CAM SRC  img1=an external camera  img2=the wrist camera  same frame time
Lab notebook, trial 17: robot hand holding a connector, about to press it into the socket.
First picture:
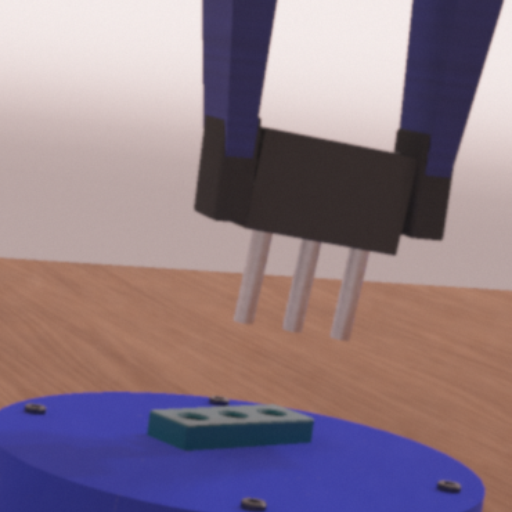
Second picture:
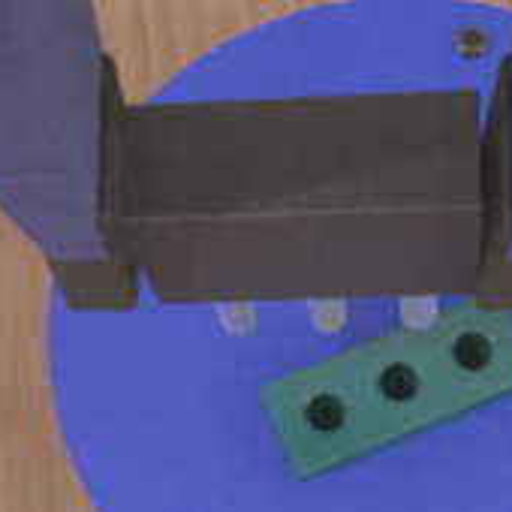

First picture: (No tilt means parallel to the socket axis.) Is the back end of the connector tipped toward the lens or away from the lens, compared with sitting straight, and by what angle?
Away from the lens, 2°

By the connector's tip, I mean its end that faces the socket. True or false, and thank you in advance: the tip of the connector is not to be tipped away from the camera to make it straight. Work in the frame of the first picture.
False

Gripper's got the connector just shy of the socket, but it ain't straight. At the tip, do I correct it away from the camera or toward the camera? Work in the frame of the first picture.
Away

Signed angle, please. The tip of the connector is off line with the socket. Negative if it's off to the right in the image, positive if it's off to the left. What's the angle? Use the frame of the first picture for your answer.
5°

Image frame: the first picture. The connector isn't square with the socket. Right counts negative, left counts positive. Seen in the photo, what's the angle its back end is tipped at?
-5°

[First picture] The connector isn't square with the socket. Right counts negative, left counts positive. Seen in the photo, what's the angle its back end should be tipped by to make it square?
5°

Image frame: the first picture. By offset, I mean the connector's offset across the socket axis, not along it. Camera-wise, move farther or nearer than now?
Nearer

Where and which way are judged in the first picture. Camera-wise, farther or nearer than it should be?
Farther

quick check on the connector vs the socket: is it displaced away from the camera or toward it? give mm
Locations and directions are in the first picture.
away from the camera, 2 mm

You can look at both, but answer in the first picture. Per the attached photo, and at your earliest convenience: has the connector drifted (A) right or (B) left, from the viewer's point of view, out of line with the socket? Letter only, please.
A

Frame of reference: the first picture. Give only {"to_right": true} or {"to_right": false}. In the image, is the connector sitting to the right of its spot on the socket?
{"to_right": true}

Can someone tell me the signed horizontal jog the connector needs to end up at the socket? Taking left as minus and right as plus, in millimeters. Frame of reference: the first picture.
-11 mm
